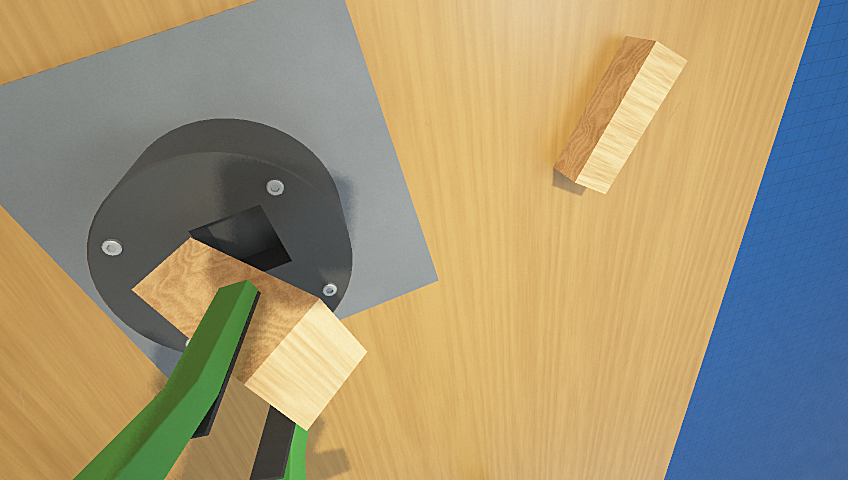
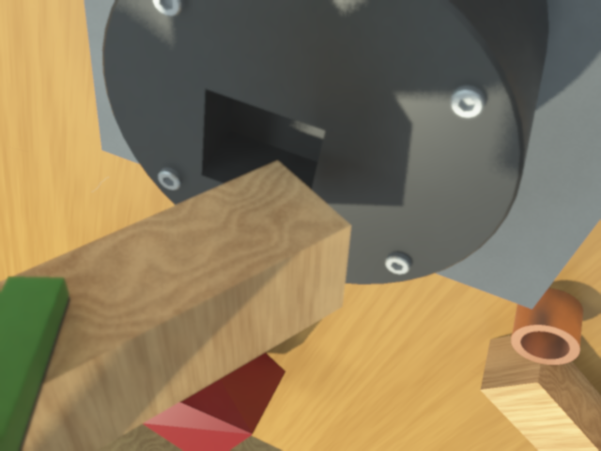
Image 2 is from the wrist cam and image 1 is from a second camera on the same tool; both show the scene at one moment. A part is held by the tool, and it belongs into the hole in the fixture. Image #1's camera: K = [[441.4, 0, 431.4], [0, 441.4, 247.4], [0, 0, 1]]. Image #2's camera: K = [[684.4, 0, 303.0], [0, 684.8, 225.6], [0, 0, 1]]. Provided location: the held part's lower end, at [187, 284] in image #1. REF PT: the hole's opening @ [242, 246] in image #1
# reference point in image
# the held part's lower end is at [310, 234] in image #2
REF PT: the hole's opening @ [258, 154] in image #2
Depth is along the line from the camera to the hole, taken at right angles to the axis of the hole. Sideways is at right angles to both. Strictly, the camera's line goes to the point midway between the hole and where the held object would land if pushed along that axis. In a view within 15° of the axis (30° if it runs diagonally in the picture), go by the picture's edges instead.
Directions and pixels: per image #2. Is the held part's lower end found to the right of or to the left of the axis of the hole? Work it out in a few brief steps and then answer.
Tip at [310, 234], hole at [258, 154]
Gap along the axis ≈ 15.2 mm
Pushed straight in, it lands at [332, 185]
Its miss has a component of 80.0 px to the right
Scale that way ≈ 4.49 px/mm
Offset = 80.0 / 4.49 = 17.8 mm
Answer: right

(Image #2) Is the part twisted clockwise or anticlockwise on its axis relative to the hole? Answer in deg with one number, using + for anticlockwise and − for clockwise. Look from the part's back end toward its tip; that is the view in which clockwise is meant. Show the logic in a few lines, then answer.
Across its tip, its midline runs from [277, 203] to [346, 268]
Matched to the hole, that would run from [278, 196] to [345, 275]
So it's rolled about 10° anticlockwise
Answer: 10

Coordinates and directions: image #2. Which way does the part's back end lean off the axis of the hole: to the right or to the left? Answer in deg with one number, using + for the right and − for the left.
-33
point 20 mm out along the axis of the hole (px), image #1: [238, 276]
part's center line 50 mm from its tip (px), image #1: [258, 330]
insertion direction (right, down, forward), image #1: [-0.27, -0.50, 0.82]
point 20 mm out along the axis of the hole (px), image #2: [222, 217]
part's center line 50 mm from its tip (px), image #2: [83, 349]
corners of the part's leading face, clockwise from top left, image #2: [277, 160], [351, 225], [342, 306], [277, 241]
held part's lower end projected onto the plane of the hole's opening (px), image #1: [195, 261]
